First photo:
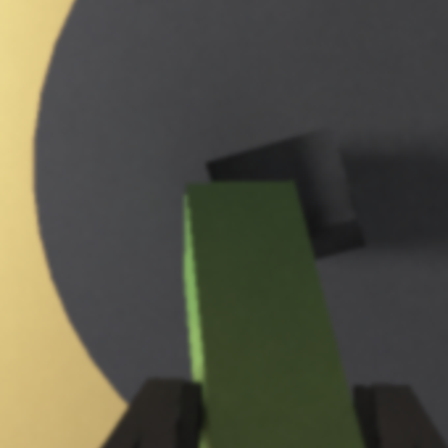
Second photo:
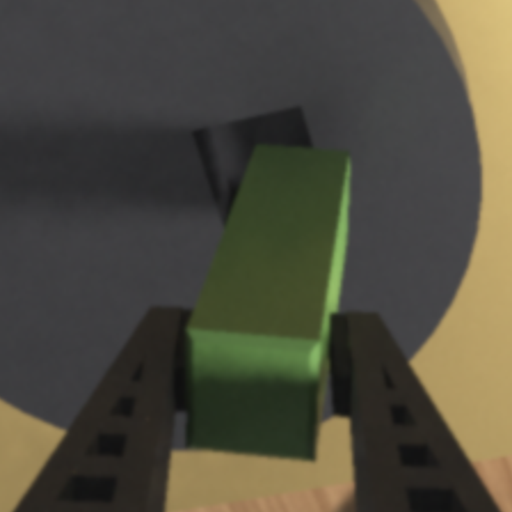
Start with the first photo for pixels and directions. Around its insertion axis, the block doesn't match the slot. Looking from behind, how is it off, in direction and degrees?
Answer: Clockwise by 17°
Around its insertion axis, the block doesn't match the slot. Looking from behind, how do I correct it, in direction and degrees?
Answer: Counter-clockwise by 17°
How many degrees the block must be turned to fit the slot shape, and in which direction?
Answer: 17° counterclockwise
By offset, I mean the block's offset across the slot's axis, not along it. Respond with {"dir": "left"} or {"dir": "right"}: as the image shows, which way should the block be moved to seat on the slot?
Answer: {"dir": "right"}
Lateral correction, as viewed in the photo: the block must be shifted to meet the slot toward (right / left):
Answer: Right
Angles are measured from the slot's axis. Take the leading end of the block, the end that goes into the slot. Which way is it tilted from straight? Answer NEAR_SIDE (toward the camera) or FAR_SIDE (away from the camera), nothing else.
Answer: NEAR_SIDE
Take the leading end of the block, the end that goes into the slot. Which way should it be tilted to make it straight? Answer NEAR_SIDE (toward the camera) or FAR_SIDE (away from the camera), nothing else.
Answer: FAR_SIDE
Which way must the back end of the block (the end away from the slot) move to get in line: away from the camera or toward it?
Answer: Toward it
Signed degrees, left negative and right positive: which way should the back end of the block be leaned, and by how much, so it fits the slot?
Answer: -2°
